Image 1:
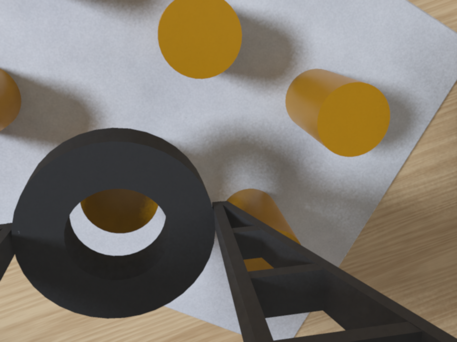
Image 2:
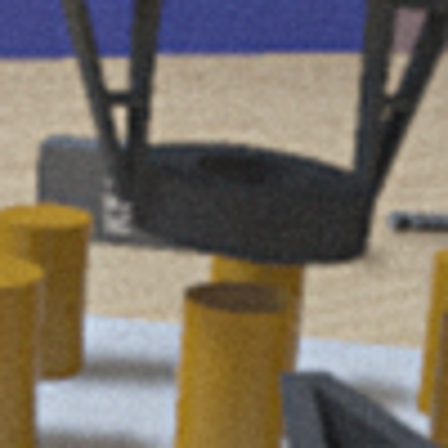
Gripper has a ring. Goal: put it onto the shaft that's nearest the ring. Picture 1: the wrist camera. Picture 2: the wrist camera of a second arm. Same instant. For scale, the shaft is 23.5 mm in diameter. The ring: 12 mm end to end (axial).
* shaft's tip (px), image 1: [119, 198]
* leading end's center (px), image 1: [118, 214]
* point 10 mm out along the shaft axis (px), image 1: [117, 210]
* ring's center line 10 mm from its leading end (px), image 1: [118, 231]
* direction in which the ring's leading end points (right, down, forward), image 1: [-0.20, -0.35, 0.92]
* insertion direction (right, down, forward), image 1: [-0.14, -0.31, 0.94]
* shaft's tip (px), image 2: [240, 296]
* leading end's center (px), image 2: [248, 229]
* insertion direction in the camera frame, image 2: [-0.11, 0.96, 0.25]
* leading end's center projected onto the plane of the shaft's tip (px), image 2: [242, 296]
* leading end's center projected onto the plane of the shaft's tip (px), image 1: [122, 196]
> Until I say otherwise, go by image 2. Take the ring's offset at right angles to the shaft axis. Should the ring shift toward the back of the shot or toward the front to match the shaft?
Toward the front
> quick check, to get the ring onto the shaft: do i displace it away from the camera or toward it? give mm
toward the camera, 0.8 mm
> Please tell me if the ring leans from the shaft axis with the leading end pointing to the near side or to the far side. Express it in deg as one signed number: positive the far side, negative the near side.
1
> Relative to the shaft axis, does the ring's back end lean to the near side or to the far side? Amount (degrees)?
1° to the near side
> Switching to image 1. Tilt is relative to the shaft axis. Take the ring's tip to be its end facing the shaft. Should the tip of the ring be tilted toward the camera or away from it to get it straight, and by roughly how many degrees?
Away from the camera, 2°
